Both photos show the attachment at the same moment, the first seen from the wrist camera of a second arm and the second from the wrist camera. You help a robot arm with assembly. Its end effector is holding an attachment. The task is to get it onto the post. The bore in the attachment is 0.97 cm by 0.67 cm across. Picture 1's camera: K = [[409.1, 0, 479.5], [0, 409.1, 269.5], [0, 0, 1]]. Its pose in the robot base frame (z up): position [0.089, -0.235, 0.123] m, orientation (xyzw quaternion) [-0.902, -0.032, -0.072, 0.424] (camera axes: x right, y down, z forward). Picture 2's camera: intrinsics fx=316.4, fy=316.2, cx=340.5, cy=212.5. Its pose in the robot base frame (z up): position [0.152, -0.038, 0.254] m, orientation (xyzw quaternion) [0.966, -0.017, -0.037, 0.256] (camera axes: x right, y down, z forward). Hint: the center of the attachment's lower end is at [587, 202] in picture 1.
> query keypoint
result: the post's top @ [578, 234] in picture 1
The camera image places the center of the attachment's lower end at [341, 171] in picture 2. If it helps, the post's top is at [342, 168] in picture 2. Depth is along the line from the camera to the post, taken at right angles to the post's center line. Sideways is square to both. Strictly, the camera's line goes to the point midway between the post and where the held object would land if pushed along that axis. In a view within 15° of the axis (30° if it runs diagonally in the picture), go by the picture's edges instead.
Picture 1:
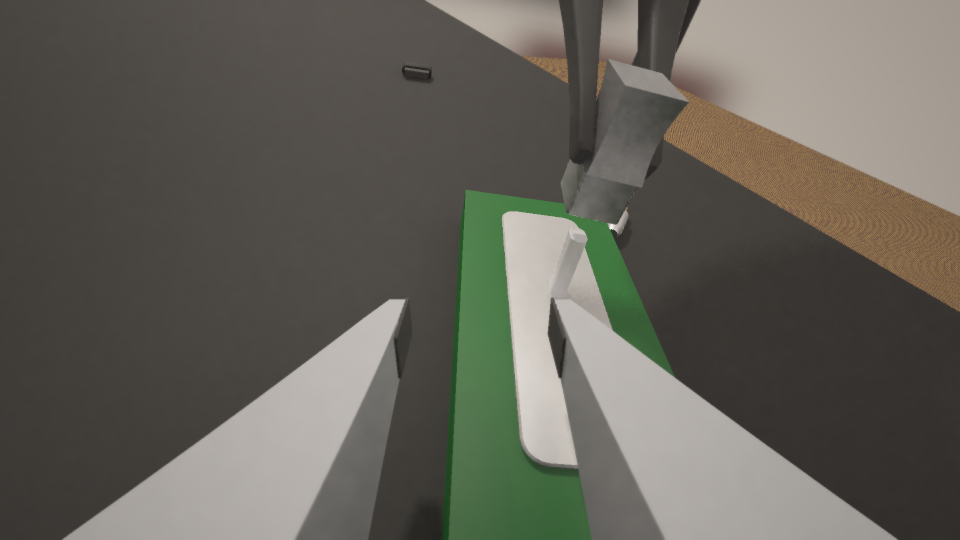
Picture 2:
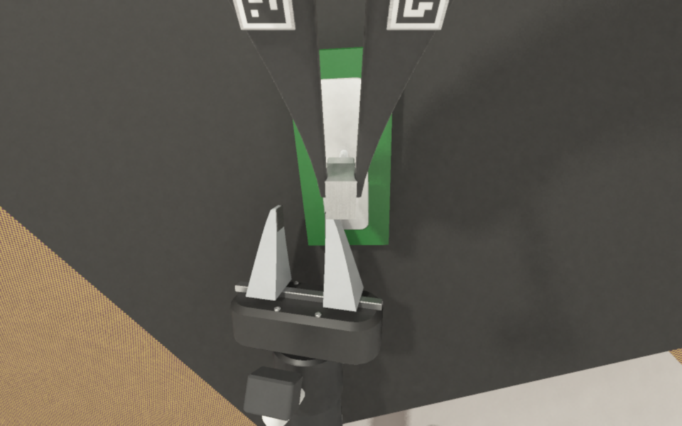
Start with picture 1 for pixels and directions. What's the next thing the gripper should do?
Swing the attachment's back end 4.0 deg left, pivoting on its leading end. Twist it 3.1 deg counterclockwise, as seen from its back end. Shift the attachment 0.8 mm right and 2.1 mm toward the camera. Then guide it straight on.
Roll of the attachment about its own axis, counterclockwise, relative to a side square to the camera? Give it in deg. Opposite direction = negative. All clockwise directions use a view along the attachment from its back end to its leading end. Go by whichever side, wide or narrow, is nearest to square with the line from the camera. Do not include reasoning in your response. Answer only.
20.4
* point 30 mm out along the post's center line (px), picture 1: [609, 152]
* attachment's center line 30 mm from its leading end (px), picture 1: [628, 114]
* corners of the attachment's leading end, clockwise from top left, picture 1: [559, 182], [606, 192], [618, 226], [565, 214]
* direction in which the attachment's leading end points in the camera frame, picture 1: [-0.22, 0.73, 0.65]
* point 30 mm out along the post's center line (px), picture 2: [339, 186]
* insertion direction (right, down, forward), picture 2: [0.06, -0.50, 0.87]
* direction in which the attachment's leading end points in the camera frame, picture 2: [0.00, -0.52, 0.85]
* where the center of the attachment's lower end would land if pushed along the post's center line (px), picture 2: [342, 165]
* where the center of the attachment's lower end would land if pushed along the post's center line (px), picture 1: [577, 231]
